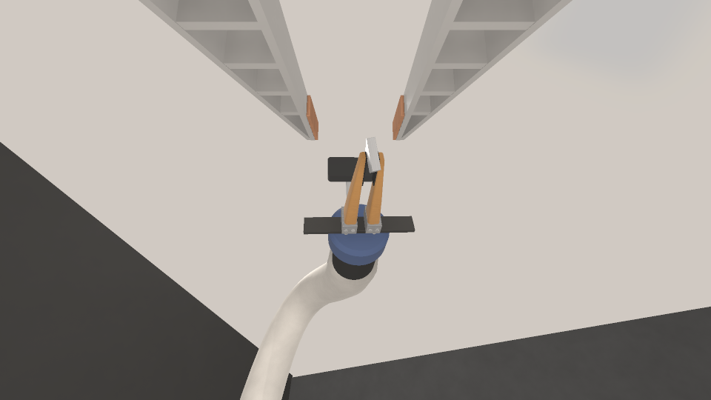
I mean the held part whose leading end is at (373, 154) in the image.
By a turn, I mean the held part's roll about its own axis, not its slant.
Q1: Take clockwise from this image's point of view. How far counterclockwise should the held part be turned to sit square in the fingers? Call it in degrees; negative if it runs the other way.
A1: -11
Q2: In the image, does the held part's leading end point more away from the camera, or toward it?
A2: Toward
